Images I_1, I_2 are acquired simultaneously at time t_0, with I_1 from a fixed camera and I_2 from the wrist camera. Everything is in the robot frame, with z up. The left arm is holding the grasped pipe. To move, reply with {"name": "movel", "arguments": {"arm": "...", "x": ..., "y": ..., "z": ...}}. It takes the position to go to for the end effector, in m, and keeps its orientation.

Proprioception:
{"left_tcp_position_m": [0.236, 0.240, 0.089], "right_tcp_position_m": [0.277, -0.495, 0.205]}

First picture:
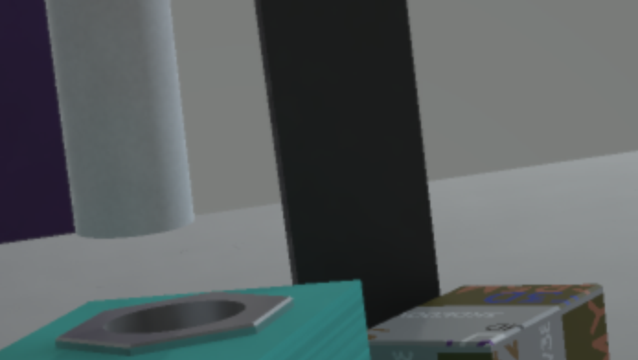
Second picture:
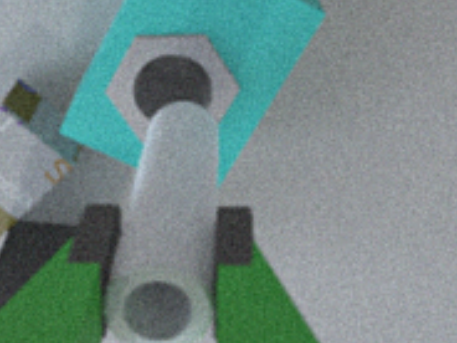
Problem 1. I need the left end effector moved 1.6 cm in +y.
{"name": "movel", "arguments": {"arm": "left", "x": 0.236, "y": 0.256, "z": 0.089}}
